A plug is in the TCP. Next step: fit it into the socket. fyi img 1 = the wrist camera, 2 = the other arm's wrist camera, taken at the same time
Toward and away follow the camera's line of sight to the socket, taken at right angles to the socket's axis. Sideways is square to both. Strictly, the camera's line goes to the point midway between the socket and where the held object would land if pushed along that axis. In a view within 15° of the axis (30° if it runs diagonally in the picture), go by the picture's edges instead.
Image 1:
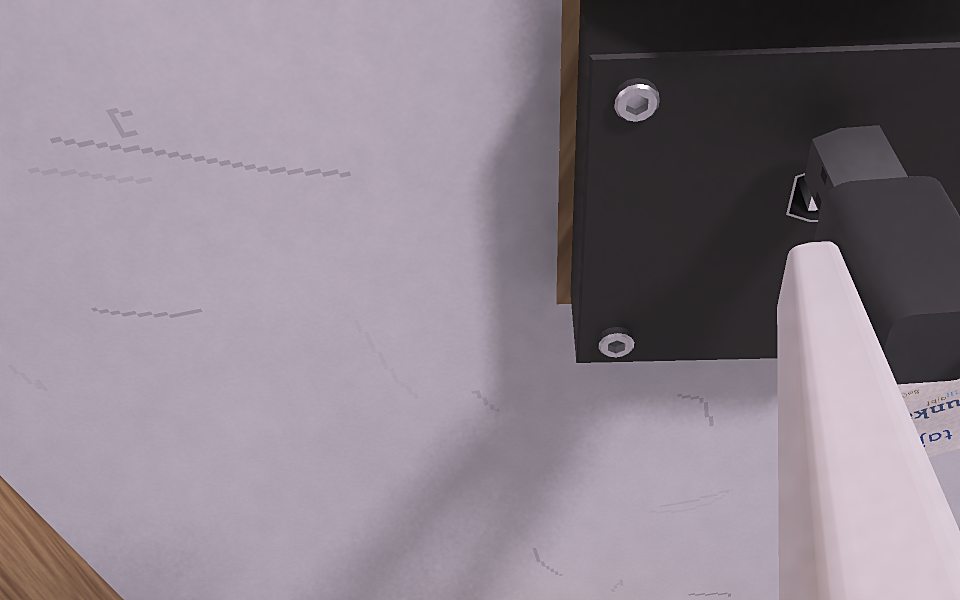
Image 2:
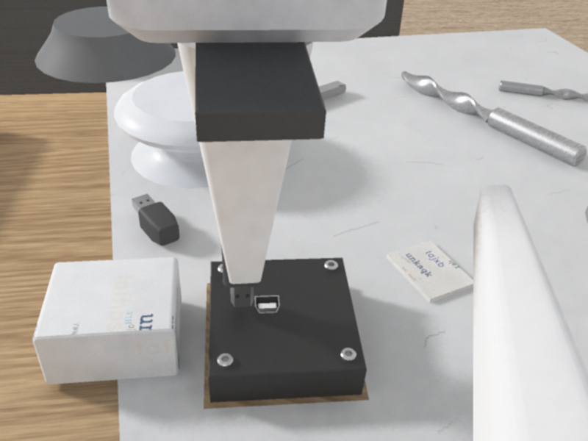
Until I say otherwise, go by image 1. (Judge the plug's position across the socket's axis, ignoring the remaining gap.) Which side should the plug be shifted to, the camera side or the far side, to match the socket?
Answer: The far side, 8.5 mm.

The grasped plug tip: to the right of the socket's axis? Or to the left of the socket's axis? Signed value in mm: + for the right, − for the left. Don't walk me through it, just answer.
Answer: 3.3

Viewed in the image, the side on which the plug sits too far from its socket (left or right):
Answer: Right

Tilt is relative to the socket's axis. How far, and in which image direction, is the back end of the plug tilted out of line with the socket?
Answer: 2.0° to the right

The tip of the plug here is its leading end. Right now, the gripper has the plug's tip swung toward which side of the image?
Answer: Left

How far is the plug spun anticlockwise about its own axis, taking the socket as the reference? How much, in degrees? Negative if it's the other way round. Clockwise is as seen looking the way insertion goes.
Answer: 1.7
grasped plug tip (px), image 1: (839,155)
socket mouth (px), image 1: (823,194)
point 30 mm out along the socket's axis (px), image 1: (893,379)
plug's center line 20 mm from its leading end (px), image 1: (896,273)
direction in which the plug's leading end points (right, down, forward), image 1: [-0.03, -0.70, 0.71]
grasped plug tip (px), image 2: (242,299)
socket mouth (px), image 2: (267,304)
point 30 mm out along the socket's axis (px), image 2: (268,243)
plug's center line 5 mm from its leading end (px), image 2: (241,289)
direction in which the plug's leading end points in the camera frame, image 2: [-0.03, 0.78, 0.62]
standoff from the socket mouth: 3.9 mm
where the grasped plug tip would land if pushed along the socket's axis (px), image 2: (242,307)
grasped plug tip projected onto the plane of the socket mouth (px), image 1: (830,135)
